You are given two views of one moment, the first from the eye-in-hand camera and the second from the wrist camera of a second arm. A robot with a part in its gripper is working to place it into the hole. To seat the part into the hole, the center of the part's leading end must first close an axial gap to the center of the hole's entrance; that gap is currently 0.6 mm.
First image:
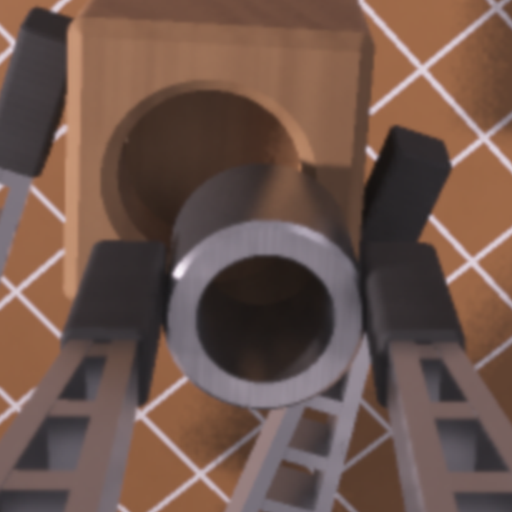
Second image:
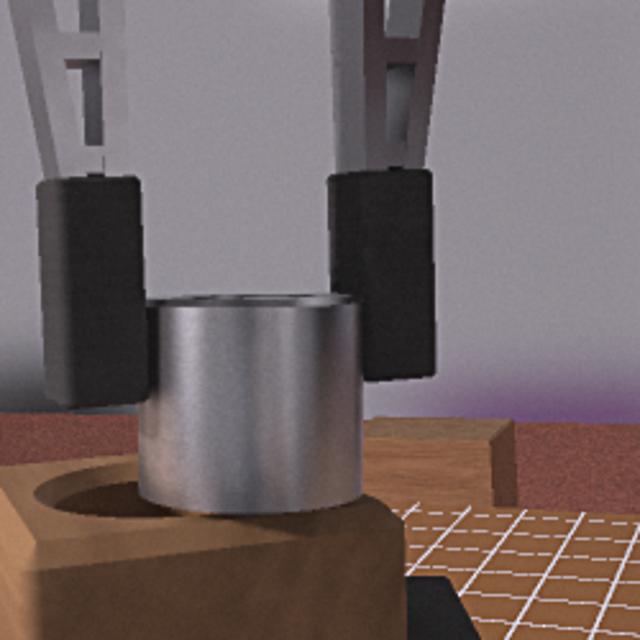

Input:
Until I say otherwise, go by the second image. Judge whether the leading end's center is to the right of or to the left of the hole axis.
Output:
Right
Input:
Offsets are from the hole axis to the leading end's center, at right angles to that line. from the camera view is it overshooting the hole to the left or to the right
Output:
to the right
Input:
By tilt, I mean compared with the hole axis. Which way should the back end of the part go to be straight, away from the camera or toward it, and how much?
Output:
Toward the camera, 2 degrees.
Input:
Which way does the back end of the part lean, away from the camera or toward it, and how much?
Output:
Away from the camera, 2 degrees.
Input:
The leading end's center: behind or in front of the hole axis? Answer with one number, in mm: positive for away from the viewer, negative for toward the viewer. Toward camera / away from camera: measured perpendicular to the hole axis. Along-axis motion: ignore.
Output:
-6.1
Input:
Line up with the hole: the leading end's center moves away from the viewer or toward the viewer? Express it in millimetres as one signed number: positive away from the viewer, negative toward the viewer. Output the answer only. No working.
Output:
6.1
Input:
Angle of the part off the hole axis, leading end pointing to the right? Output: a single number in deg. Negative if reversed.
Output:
-1
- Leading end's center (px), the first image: [261, 248]
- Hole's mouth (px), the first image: [208, 183]
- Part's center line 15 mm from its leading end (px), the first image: [264, 297]
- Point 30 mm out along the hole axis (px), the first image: [194, 286]
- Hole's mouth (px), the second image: [162, 485]
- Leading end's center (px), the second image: [250, 489]
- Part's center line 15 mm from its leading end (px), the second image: [249, 349]
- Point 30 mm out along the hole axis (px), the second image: [151, 218]
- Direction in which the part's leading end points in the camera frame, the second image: [0.02, 1.00, 0.04]
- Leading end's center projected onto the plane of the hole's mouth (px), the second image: [251, 495]
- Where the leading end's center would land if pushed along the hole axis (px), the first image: [261, 246]
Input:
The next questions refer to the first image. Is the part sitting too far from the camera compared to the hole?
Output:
Yes
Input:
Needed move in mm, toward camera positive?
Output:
8.5 mm
